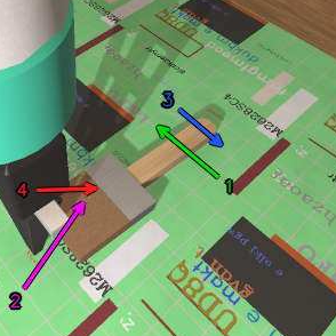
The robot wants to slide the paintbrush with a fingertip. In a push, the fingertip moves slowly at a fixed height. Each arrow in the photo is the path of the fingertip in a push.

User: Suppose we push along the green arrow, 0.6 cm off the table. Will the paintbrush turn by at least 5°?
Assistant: Yes.
